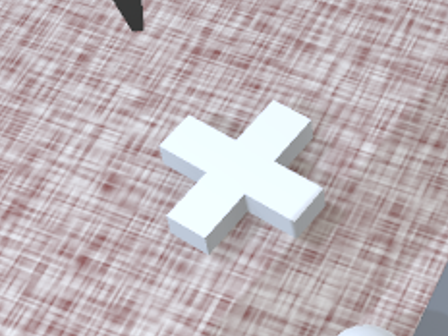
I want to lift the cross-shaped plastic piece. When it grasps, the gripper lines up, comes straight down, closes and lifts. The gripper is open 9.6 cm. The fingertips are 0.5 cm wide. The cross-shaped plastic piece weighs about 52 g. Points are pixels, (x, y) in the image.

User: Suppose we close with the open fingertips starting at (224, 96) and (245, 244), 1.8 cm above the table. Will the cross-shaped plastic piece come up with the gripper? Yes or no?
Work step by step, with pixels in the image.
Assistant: Way in: clear.
Between the pads: nothing. They close 0.3 cm short of it.
Answer: No
